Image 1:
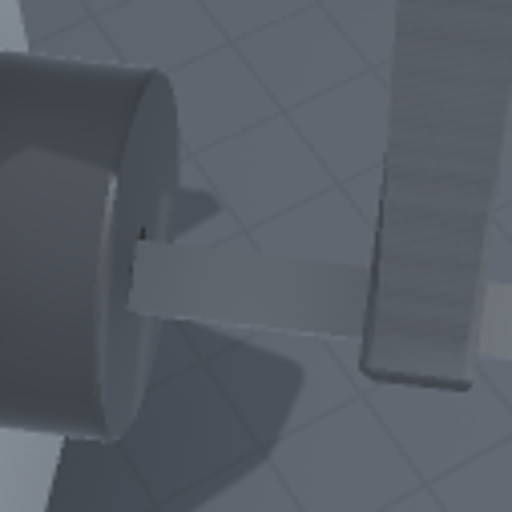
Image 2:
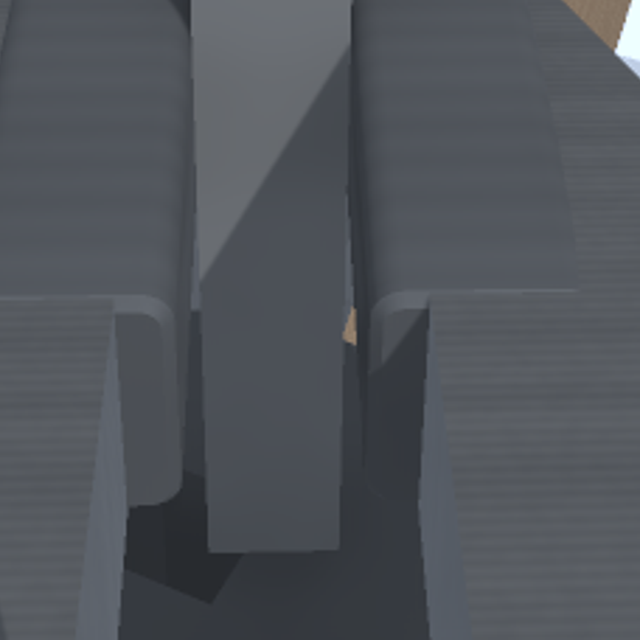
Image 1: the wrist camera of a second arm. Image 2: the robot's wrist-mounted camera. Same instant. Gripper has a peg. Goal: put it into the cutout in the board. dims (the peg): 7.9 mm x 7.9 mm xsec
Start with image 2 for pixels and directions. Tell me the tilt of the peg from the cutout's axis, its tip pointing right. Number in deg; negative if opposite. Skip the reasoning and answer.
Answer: 0.0
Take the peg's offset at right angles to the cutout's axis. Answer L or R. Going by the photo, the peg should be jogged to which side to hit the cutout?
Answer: L
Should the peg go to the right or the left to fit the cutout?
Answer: It should go to the left.
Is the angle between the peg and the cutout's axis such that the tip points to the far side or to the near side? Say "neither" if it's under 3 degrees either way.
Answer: neither
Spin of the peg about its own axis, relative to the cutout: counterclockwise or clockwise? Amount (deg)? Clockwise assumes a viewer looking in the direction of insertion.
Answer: 27.4 degrees counterclockwise
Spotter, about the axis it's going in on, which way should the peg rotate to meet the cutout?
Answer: Clockwise
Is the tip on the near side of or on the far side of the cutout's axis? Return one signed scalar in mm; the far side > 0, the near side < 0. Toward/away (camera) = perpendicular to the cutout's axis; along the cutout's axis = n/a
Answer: 1.1
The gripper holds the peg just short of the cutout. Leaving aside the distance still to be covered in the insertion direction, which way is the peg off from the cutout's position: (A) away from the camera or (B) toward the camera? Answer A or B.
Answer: A
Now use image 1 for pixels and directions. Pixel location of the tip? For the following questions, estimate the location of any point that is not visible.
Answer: [138, 277]
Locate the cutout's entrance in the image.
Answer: [139, 270]
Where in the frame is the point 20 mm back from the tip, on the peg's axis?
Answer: [314, 299]
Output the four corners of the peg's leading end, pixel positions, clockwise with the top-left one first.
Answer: [137, 239], [148, 246], [139, 314], [127, 309]
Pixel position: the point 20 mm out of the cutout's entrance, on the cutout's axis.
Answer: [310, 291]
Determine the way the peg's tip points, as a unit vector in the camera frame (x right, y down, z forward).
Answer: [-0.99, -0.12, 0.08]
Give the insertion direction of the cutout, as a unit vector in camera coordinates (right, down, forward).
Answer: [-0.99, -0.12, 0.08]
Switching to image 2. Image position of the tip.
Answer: [273, 500]
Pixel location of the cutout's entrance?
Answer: [184, 529]
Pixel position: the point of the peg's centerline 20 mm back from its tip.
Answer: [272, 255]
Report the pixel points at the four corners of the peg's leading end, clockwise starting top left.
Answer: [212, 453], [334, 450], [338, 550], [208, 553]
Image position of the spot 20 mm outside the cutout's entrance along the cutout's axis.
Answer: [174, 286]
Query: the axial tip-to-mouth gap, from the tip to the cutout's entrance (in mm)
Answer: 1.0
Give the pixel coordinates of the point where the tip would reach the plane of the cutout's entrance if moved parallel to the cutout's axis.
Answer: [273, 511]
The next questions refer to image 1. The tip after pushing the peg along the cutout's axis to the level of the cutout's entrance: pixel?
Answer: [129, 276]
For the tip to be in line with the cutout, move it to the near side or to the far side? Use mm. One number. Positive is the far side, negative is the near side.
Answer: 5.6
